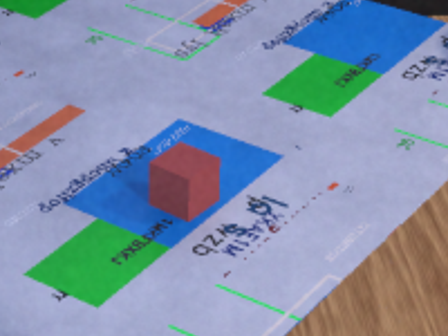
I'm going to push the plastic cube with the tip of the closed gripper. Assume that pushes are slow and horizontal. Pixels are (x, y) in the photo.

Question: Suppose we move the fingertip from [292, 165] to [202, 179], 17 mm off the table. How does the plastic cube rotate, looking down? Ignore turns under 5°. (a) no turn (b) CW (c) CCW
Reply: b

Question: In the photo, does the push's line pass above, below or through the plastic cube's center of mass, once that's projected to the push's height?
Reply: Below it

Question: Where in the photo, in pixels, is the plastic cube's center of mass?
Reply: [184, 181]

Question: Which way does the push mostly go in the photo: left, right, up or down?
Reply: left
